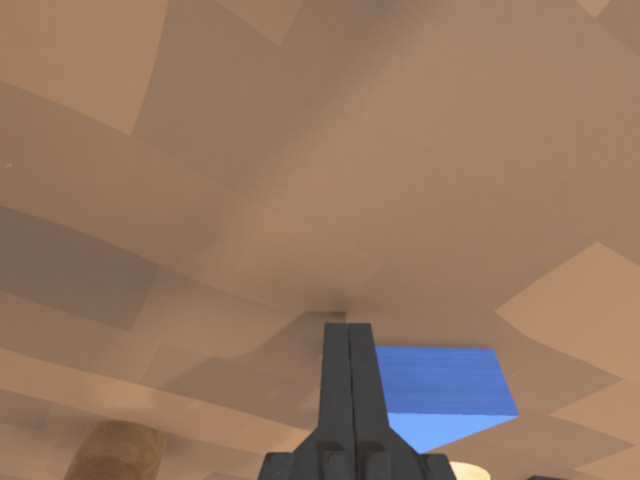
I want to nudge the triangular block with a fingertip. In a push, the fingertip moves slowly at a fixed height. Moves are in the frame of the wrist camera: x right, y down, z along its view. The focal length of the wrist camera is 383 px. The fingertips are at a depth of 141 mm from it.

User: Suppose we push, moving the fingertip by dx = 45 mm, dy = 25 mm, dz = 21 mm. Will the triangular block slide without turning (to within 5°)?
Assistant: No.

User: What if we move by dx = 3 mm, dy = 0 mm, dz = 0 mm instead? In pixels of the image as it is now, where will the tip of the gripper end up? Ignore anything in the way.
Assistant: (355, 336)

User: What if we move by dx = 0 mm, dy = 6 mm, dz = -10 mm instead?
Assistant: (348, 362)

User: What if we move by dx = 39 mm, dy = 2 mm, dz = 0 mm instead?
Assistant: (452, 342)

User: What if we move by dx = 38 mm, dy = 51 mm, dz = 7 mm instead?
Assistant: (444, 463)
